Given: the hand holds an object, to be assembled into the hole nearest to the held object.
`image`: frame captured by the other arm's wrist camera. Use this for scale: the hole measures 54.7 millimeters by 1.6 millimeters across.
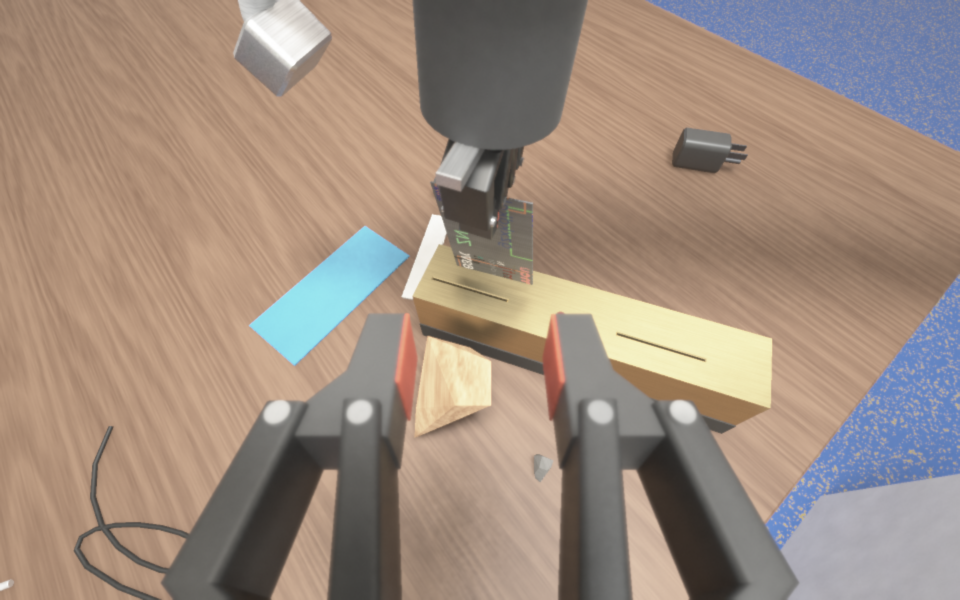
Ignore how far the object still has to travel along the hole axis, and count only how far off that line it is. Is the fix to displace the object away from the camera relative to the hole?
No

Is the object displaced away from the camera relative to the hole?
Yes

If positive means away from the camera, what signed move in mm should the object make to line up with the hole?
-5.7 mm

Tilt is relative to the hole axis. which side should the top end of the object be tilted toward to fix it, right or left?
right

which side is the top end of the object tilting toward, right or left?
left

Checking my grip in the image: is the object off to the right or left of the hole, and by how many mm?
Right, 17.0 mm

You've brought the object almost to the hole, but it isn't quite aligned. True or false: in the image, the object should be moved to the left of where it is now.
True

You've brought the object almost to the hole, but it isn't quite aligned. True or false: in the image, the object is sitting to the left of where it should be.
False

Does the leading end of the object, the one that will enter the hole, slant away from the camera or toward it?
away
